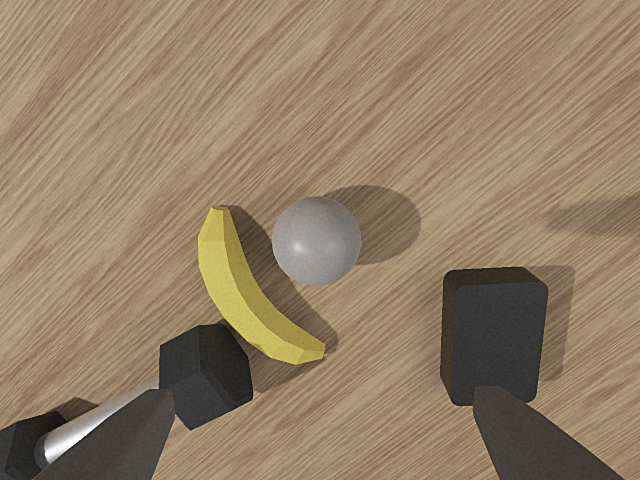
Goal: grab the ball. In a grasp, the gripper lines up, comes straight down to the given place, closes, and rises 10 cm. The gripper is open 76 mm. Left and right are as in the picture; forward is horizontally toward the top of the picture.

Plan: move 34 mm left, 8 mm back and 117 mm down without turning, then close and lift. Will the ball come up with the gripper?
No
